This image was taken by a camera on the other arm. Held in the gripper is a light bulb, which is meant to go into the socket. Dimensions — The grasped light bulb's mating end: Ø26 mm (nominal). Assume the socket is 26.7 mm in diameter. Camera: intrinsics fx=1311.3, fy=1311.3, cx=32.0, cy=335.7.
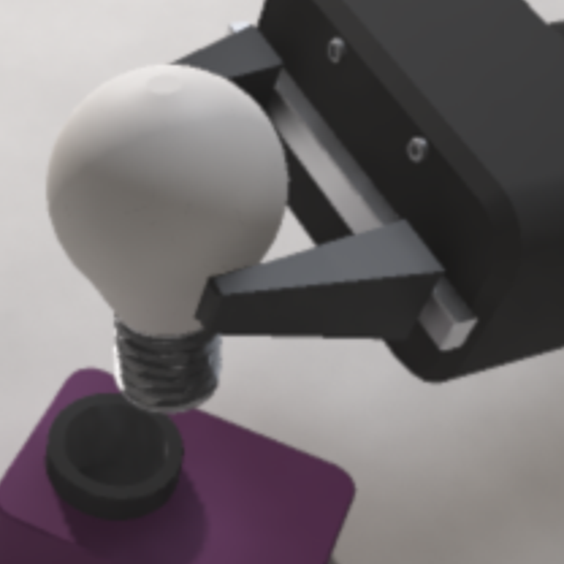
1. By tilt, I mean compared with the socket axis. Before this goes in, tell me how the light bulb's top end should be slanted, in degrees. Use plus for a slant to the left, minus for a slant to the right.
-8°

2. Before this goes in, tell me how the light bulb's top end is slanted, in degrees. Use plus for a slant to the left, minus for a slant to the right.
+8°

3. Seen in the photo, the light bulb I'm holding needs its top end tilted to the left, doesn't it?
No

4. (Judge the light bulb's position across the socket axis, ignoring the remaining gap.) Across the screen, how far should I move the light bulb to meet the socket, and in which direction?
10 mm to the left

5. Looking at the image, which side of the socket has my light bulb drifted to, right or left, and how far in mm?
Right, 10 mm

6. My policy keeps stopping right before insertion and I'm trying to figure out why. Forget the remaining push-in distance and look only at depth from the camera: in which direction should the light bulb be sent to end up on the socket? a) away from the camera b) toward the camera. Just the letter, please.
b

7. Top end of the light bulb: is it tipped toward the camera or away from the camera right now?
away

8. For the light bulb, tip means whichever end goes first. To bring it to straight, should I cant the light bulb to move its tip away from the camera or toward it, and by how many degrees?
Tip away from the camera, 4°
